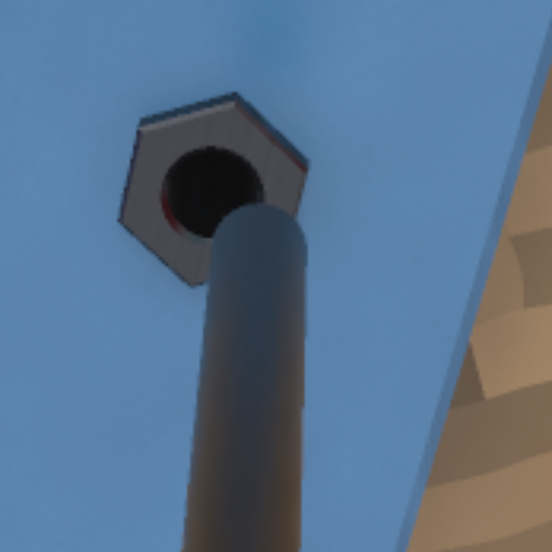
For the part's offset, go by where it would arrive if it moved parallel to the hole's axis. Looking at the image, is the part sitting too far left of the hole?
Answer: No

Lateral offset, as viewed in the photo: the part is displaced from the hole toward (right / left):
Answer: Right

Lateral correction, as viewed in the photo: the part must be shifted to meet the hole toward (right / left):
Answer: Left

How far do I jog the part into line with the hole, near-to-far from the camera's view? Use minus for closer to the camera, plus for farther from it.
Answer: +4.9 mm

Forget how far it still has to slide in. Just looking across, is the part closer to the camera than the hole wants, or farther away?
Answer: closer
